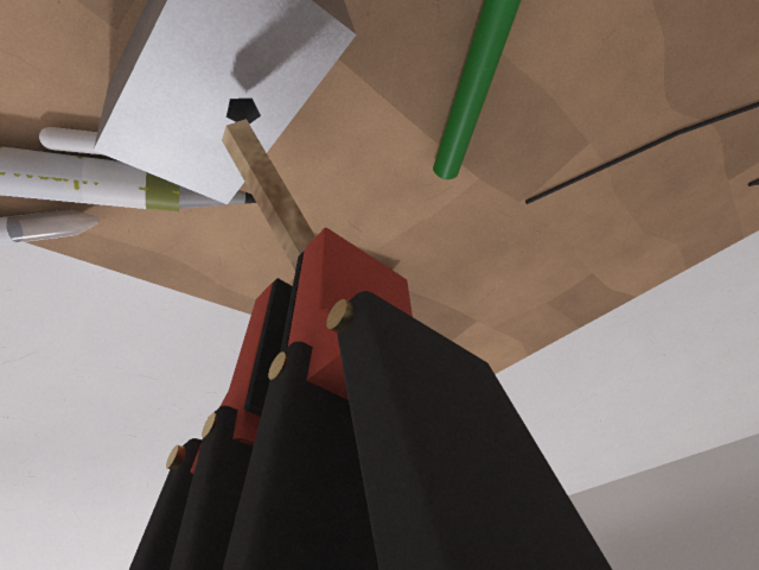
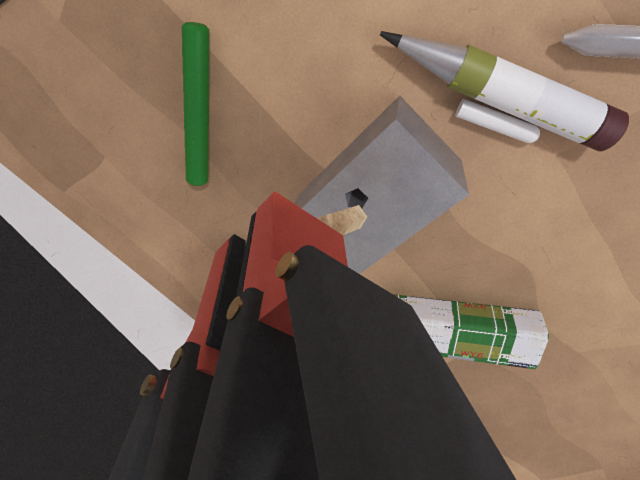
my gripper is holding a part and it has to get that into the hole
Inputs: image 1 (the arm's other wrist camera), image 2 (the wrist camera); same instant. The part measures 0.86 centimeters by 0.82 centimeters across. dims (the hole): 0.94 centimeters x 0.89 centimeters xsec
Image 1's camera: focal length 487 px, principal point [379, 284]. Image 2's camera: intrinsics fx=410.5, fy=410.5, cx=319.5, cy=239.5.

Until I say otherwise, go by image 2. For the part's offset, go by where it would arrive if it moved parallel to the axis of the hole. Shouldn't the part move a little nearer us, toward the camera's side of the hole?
Yes
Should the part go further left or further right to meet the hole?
left
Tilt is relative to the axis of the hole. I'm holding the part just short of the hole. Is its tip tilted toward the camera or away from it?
Away from the camera.
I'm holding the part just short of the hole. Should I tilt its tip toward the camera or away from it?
Toward the camera.
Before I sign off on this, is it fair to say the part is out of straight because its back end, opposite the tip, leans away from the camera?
No
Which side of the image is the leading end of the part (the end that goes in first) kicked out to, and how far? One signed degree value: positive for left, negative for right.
-22.4°
